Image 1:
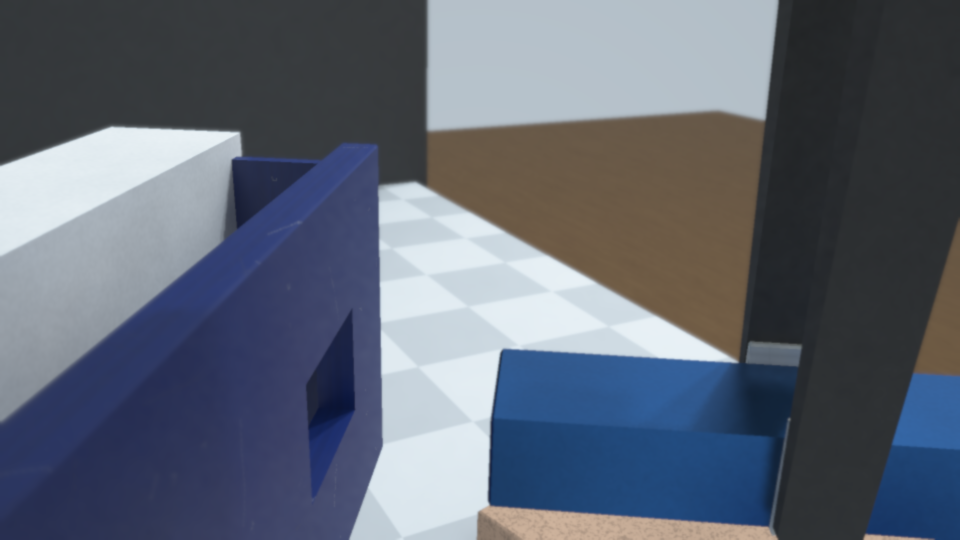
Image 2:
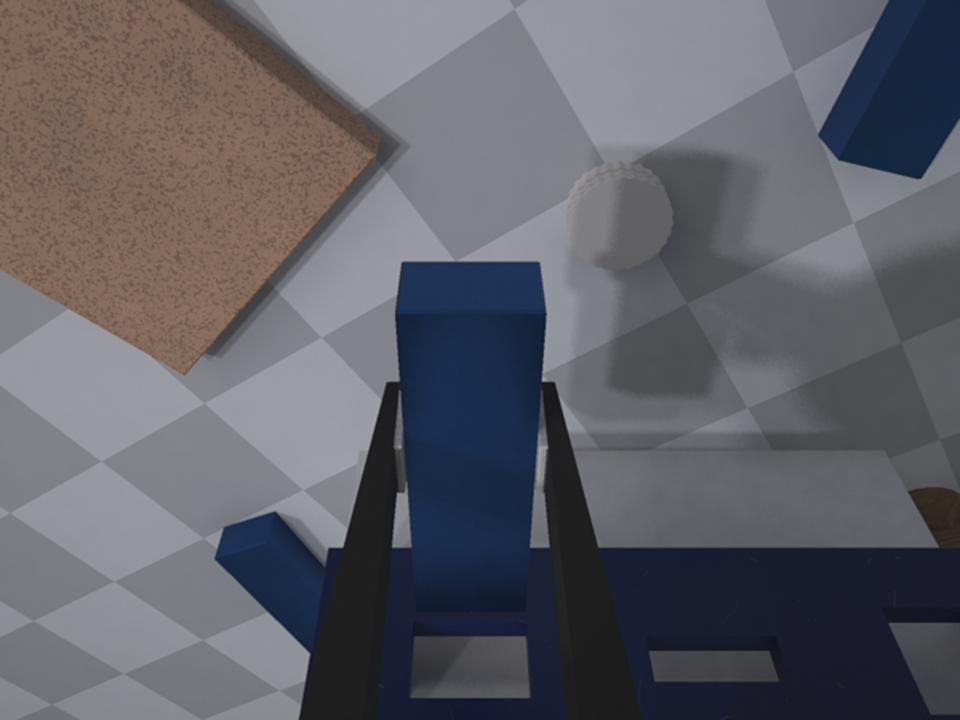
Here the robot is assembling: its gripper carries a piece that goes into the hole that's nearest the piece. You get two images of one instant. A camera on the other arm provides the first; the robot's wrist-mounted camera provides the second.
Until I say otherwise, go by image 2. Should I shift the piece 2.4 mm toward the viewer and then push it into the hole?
Yes. It's already straight, so go ahead.
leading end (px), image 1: (494, 422)
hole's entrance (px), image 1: (333, 399)
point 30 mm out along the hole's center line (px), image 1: (500, 409)
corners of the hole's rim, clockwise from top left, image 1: (352, 307), (355, 409), (312, 504), (305, 384)
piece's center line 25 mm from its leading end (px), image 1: (635, 431)
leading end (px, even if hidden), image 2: (470, 583)
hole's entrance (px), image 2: (470, 657)
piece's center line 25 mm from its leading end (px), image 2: (470, 516)
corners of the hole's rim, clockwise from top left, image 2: (413, 621), (527, 621), (532, 697), (408, 697)
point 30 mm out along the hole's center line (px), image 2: (470, 589)
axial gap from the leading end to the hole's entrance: 29.0 mm
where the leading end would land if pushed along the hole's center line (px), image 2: (470, 649)
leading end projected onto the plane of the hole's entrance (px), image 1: (333, 411)

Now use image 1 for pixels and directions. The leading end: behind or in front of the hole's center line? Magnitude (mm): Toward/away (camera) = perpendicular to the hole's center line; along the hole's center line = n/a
1.1 mm behind
